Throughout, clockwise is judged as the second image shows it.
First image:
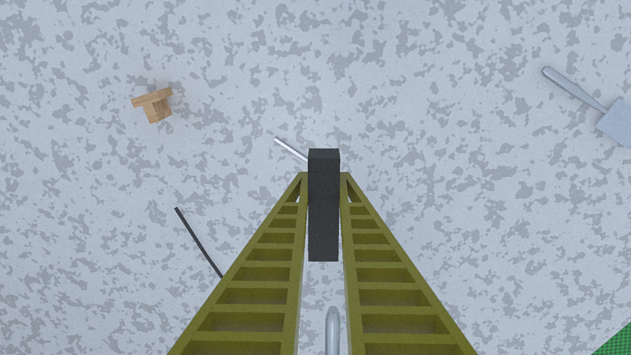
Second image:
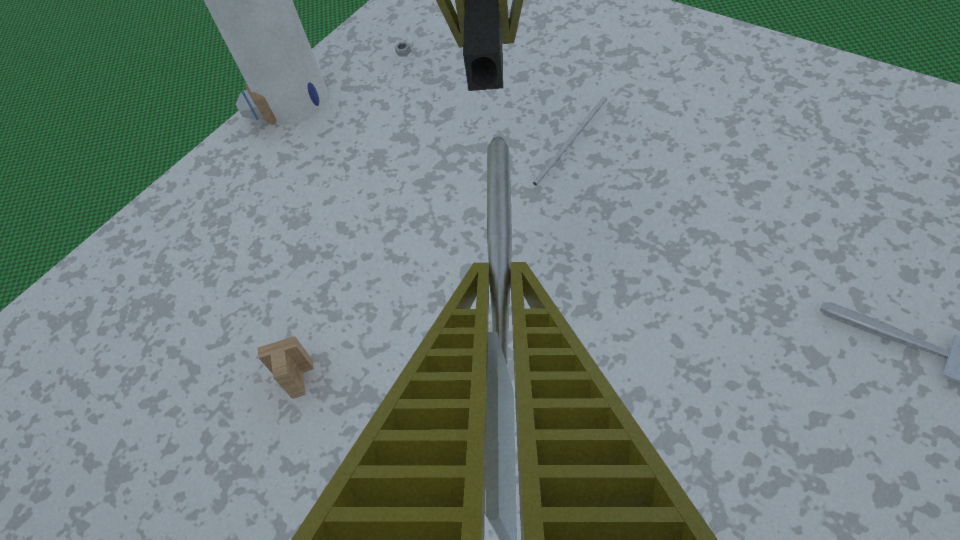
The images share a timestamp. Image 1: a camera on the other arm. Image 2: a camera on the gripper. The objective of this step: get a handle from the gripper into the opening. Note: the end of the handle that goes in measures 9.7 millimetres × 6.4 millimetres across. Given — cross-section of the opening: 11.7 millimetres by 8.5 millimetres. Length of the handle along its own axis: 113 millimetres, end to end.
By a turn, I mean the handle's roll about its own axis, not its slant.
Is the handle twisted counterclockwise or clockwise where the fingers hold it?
Counterclockwise
